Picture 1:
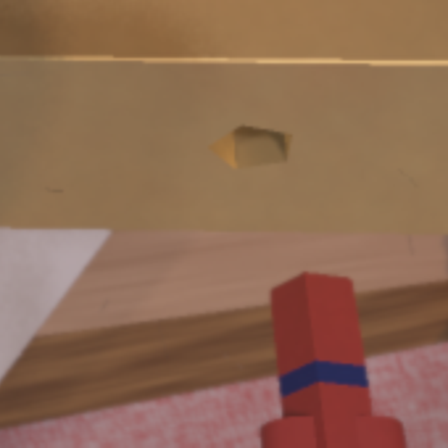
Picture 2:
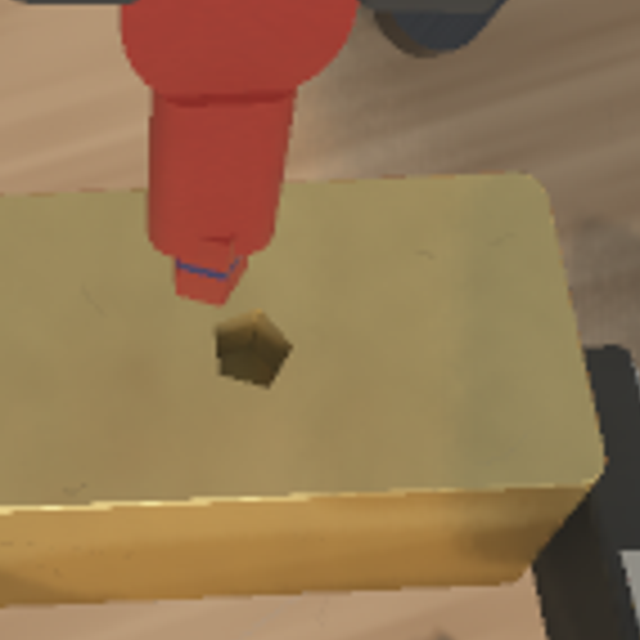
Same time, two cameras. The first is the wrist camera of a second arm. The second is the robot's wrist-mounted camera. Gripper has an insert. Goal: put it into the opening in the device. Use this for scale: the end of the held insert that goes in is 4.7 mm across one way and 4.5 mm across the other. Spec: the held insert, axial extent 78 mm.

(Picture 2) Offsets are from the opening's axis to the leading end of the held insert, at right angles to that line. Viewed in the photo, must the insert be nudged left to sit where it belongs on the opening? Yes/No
No
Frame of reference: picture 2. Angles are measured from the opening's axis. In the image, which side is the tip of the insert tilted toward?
Right
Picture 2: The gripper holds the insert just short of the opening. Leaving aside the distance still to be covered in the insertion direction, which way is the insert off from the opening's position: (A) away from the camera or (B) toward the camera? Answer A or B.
A
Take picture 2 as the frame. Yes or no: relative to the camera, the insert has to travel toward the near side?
Yes
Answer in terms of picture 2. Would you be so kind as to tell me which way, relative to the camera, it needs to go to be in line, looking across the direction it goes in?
Toward the camera
